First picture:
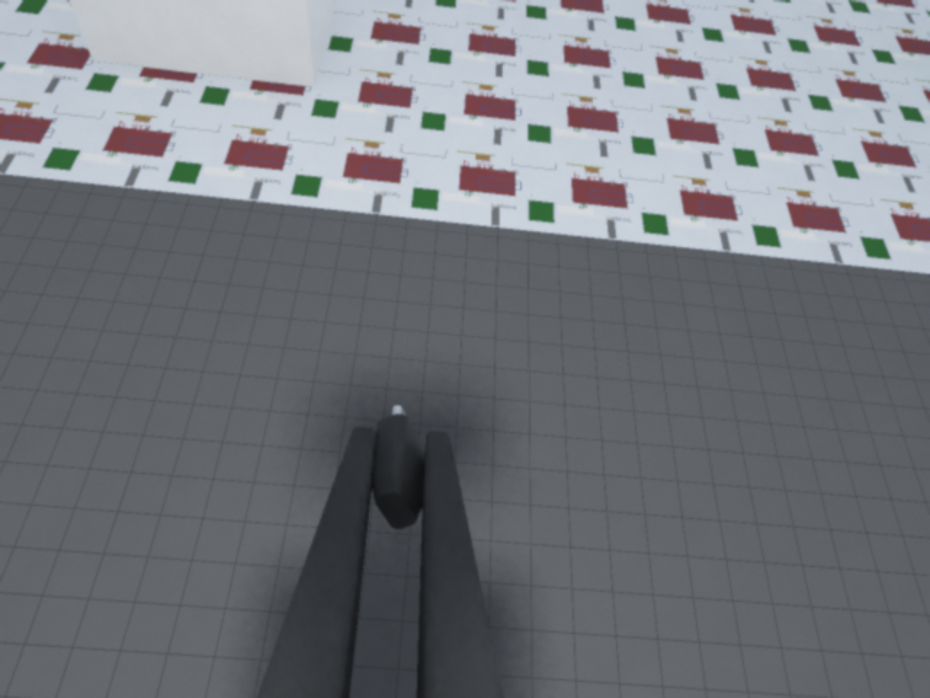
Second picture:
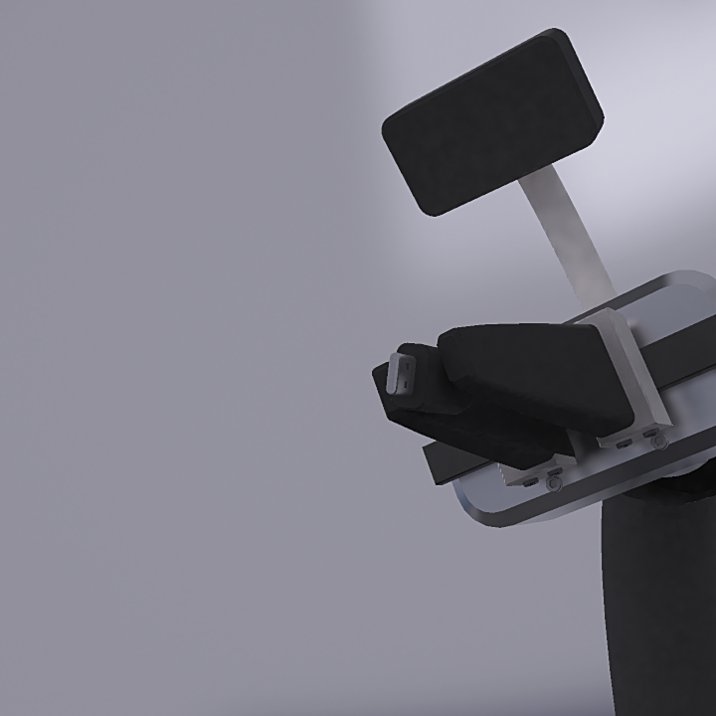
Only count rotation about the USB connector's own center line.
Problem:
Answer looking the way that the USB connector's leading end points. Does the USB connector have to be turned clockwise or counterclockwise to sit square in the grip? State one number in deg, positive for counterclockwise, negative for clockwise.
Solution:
-28.9
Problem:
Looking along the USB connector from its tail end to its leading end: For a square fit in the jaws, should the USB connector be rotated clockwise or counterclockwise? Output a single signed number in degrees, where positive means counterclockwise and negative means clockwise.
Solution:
-28.9
